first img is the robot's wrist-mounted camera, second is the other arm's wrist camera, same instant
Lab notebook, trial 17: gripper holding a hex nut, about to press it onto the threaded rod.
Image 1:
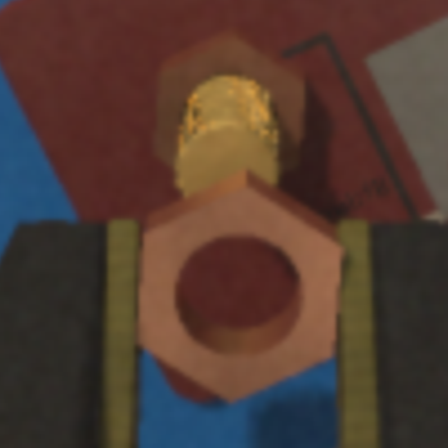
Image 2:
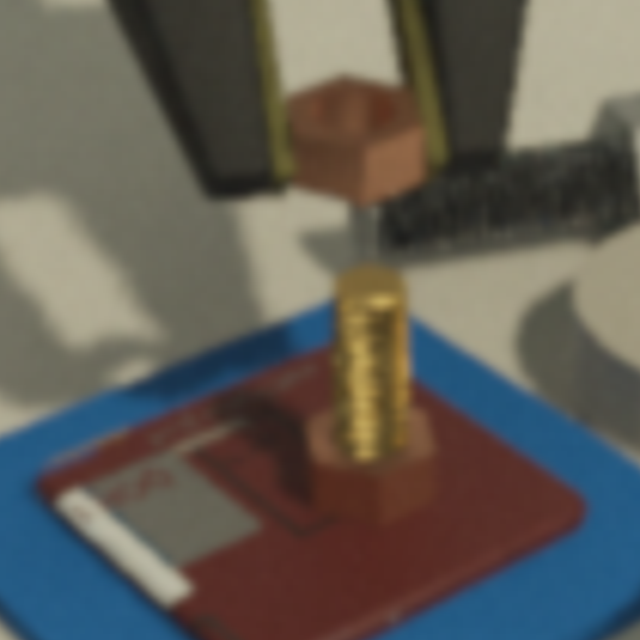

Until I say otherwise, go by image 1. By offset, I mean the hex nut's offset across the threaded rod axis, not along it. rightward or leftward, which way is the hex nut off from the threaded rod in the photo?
rightward
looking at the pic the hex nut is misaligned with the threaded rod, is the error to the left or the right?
to the right
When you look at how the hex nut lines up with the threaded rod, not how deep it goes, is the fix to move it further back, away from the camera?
No
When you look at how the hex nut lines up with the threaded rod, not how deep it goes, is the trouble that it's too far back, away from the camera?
Yes
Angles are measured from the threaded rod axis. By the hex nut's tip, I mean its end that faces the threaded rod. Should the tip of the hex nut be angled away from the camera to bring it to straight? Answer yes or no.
no
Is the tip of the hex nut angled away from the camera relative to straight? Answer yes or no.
yes
